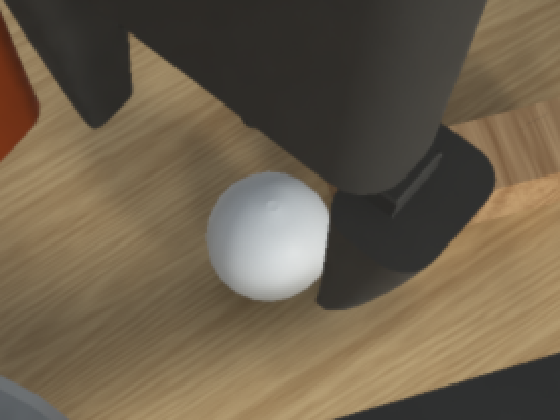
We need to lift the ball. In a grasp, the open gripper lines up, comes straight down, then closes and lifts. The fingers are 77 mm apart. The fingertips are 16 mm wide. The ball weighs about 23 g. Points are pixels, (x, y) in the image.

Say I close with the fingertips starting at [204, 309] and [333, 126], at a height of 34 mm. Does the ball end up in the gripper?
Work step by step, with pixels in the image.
Way in: clear.
The fingers overlap it by 7 mm from their tips.
They meet a corner or a slope.
That's too steep for friction to hold.
Answer: No
